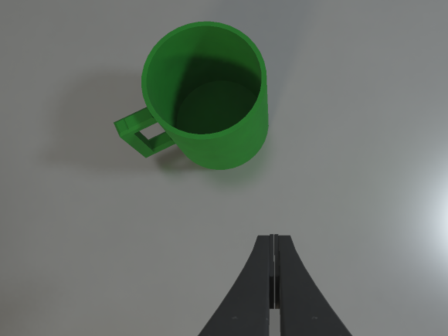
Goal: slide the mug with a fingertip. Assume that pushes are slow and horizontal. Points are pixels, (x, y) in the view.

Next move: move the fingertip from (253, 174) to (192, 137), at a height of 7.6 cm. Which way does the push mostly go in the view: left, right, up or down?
left

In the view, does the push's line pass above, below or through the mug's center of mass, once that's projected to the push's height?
Below it

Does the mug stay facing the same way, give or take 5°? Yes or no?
No
